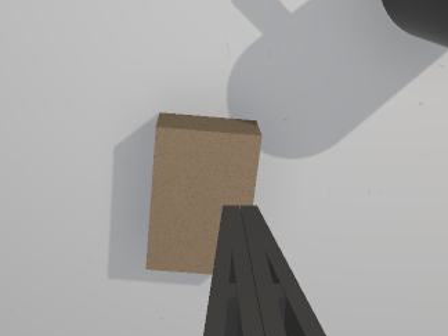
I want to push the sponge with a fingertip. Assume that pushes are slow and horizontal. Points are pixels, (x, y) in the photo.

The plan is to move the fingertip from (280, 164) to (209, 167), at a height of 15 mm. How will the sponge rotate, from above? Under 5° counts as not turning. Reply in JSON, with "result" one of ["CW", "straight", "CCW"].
{"result": "CCW"}

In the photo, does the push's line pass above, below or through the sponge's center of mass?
Above it

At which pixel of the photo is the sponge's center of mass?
(201, 194)

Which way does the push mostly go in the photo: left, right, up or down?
left
